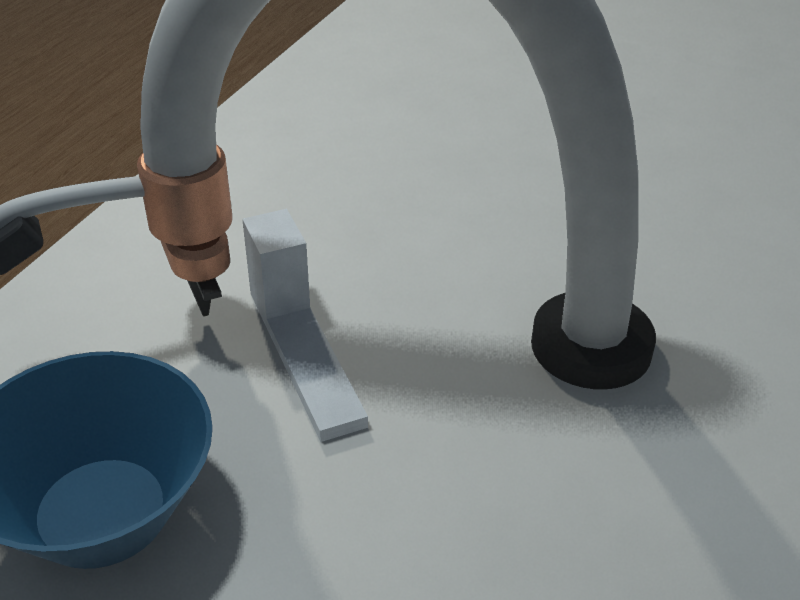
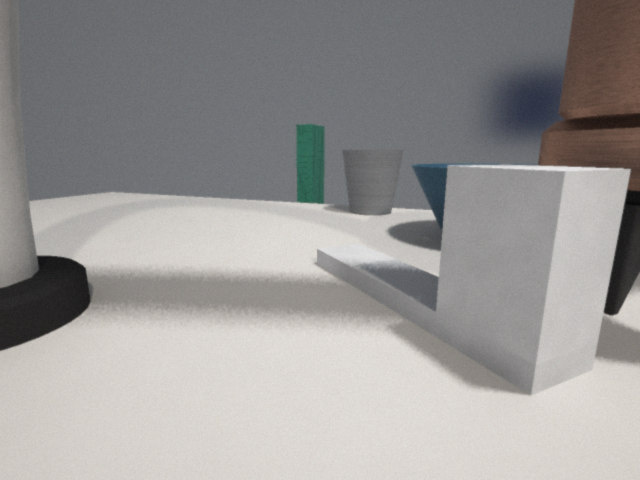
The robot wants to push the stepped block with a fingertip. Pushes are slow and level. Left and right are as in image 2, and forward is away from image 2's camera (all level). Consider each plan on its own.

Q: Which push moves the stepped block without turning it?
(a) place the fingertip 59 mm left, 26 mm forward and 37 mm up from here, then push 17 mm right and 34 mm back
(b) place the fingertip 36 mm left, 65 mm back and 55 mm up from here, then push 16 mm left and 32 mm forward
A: (b)

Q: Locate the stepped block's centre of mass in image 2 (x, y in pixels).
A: (466, 269)

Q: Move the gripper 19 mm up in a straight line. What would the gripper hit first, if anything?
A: Nothing
